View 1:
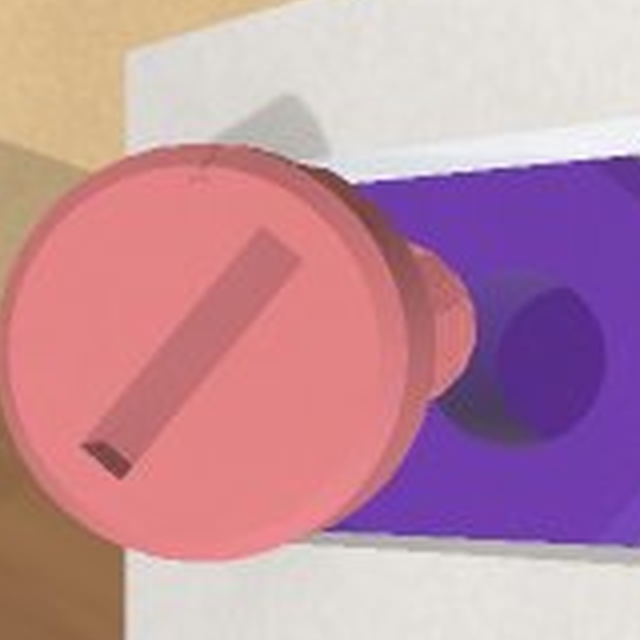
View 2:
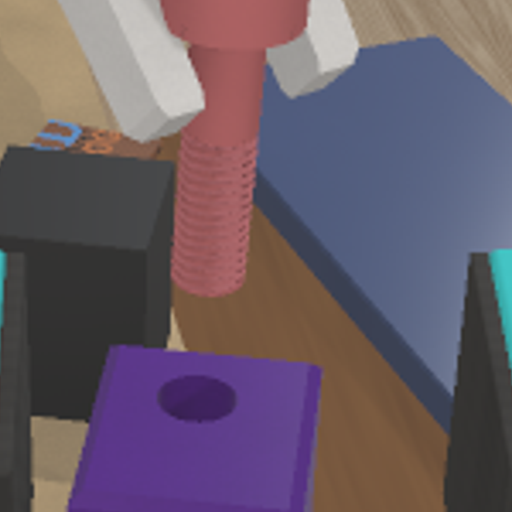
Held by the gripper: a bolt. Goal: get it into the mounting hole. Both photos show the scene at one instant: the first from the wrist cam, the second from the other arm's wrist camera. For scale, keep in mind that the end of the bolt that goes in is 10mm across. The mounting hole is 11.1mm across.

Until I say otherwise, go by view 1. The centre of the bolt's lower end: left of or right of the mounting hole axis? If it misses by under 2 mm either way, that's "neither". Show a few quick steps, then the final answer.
Tip at (389, 326), mounting hole at (514, 359)
Gap along the axis ≈ 22.0 mm
Pushed straight in, it lands at (459, 334)
Its miss has a component of 55.6 px left
Scale that way ≈ 16.19 px/mm
Offset = 55.6 / 16.19 = 3.4 mm
Answer: left
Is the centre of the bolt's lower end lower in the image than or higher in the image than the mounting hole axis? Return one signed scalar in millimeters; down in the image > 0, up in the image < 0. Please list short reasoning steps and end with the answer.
Tip at (389, 326), mounting hole at (514, 359)
Gap along the axis ≈ 22.0 mm
Pushed straight in, it lands at (459, 334)
Its miss has a component of 24.9 px up in the image
Scale that way ≈ 15.9 px/mm
Offset = 24.9 / 15.9 = 1.6 mm
Answer: -1.6
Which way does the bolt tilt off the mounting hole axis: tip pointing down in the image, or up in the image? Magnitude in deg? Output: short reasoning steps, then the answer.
Tip at (389, 326)
30 mm back along its center line: (269, 343)
If it were straight, that would be at (267, 311)
The difference has a component of 31.4 px down in the image
At about 20.35 px/mm, that's 31.4 / 20.35 = 1.5 mm
Its tail end leans asin(1.5 / 30) = 3° that way, so its tip points up in the image
Answer: 3° up
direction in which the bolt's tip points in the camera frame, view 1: [0.41, -0.05, 0.91]
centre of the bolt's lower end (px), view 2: (207, 278)
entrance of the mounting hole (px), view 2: (197, 398)
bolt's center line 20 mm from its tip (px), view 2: (219, 144)
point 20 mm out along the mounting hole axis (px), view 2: (201, 276)
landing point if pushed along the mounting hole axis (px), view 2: (201, 414)
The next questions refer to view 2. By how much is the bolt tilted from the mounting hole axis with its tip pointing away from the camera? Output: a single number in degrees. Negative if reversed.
-2
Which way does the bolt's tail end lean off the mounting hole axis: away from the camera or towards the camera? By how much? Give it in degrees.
2° away
